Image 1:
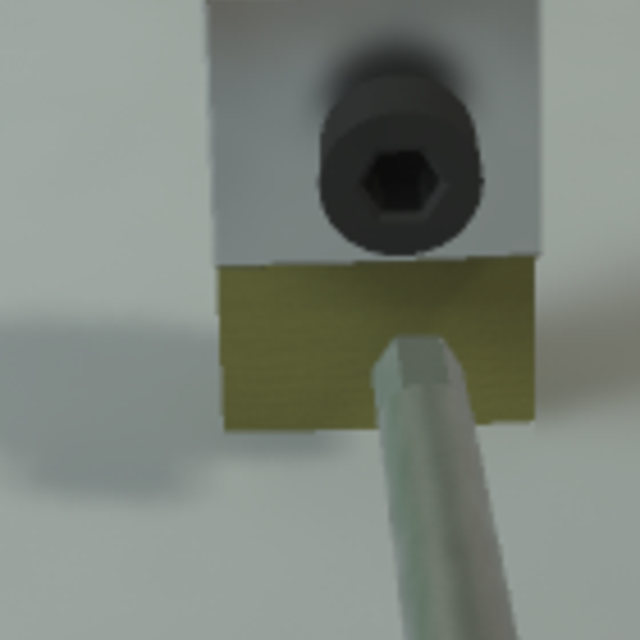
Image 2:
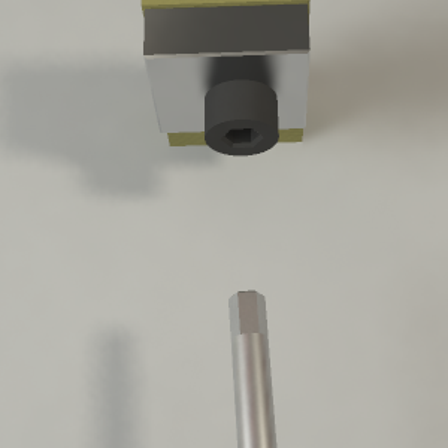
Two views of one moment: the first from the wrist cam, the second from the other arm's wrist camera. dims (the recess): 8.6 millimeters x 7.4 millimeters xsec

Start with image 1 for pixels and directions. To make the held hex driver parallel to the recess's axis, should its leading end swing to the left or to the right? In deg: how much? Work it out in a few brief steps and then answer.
Leading end at [416, 366]
30 mm back along its center line: [446, 548]
If it were straight, that would be at [430, 550]
The difference has a component of 16.0 px to the right
At about 12.97 px/mm, that's 16.0 / 12.97 = 1.2 mm
Its tail end leans asin(1.2 / 30) = 2° that way, so its leading end points to the left
So: 2° right

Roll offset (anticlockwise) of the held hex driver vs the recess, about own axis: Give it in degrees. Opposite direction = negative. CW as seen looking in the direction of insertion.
-2
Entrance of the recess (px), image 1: [401, 185]
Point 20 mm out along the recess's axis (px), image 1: [407, 268]
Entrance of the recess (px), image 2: [241, 138]
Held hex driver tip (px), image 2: [246, 295]
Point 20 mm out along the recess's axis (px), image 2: [243, 213]
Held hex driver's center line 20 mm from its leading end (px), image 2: [252, 383]
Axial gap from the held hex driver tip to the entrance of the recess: 40.1 mm
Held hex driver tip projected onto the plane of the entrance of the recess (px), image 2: [242, 138]
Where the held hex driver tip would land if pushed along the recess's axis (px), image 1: [402, 185]
